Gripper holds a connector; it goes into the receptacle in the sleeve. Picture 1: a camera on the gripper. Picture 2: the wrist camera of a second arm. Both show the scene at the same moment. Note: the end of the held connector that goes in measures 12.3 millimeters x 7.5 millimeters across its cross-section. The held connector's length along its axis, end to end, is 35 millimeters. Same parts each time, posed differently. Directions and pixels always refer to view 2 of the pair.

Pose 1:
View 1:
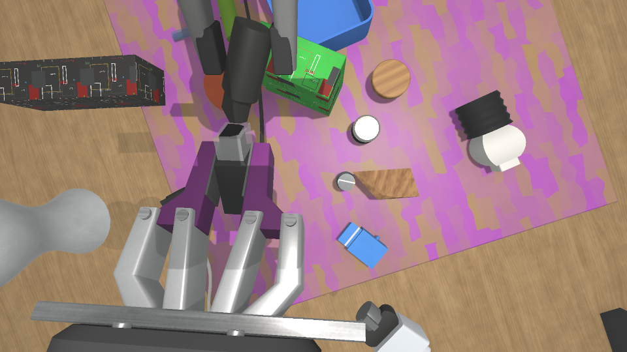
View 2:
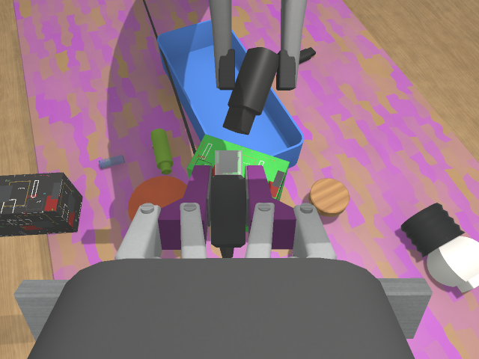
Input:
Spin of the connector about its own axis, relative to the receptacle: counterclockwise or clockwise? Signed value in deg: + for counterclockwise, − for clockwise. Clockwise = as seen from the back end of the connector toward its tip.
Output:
32
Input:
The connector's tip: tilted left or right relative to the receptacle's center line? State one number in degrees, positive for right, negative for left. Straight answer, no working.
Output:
-20
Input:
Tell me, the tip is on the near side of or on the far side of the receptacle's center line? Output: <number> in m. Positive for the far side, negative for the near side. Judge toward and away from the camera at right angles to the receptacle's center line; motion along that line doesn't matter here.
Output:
-0.0041
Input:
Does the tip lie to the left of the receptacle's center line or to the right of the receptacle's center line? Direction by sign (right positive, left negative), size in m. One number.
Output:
0.0034
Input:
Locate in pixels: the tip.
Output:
x=236, y=131
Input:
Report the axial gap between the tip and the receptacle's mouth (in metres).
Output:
0.0082 m

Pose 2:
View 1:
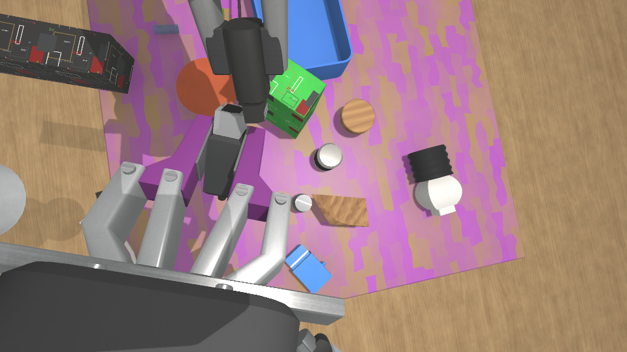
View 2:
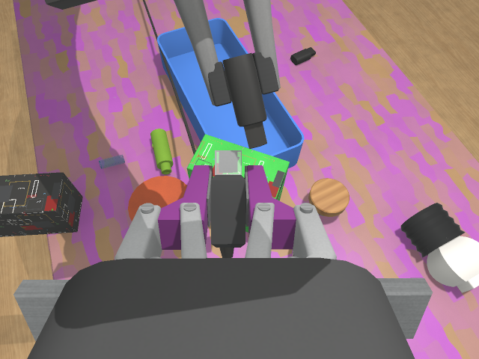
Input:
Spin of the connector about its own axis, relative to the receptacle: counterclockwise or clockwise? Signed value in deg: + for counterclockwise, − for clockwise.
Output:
-1
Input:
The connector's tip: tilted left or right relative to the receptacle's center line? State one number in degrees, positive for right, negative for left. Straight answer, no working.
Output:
14
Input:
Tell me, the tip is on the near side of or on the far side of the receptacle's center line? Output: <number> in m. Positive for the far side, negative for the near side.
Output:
-0.0104
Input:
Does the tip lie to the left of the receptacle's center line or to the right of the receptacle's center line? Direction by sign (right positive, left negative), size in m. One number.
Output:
0.0122
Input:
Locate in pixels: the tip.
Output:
x=257, y=143
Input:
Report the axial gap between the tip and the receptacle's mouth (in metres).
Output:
0.0026 m

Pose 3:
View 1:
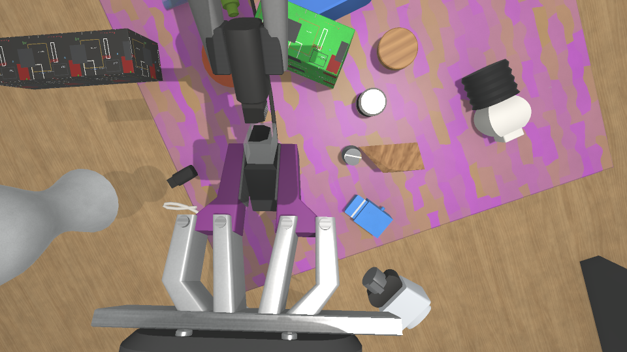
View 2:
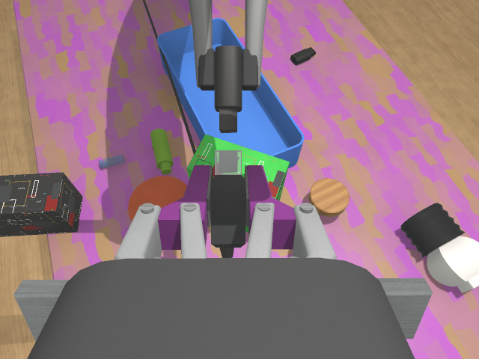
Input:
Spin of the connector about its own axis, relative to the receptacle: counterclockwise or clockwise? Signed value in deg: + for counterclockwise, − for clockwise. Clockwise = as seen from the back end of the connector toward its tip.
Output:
0
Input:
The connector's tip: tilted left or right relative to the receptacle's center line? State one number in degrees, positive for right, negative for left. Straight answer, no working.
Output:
0
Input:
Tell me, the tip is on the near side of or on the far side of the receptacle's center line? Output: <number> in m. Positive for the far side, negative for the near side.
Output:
0.0000
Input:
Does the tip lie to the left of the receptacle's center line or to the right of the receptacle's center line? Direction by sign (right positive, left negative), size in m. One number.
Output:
0.0000
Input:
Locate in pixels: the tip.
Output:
x=228, y=131
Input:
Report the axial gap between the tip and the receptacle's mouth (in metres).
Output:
0.0084 m

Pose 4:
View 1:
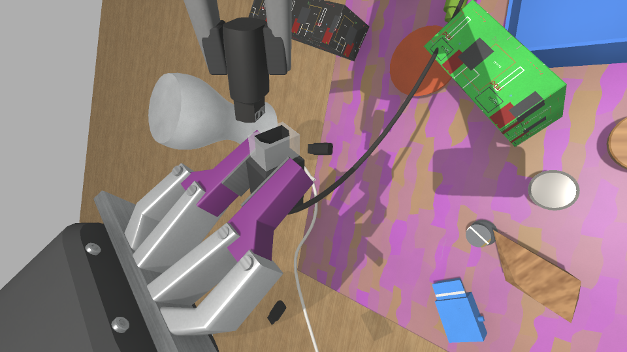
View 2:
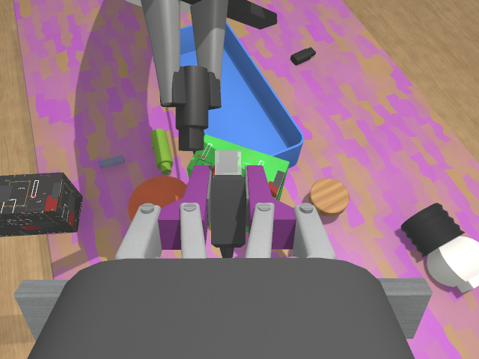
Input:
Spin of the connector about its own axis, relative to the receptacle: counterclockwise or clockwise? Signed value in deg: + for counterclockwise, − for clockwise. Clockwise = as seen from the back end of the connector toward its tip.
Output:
30
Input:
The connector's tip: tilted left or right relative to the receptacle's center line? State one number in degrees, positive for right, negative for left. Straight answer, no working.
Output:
0
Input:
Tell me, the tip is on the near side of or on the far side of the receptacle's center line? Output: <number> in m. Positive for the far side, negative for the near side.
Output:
0.0014
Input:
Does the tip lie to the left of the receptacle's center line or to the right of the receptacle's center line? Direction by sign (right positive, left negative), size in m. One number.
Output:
-0.0160
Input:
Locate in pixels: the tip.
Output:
x=191, y=150
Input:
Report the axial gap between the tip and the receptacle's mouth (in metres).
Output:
0.0003 m
